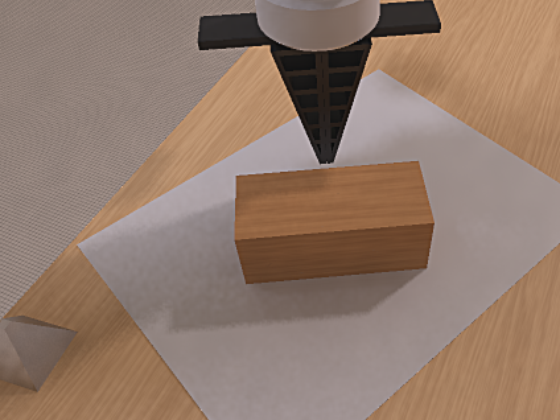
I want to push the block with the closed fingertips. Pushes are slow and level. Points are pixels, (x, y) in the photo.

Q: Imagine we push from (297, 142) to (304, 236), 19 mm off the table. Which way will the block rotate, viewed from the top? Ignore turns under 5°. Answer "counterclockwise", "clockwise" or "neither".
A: counterclockwise
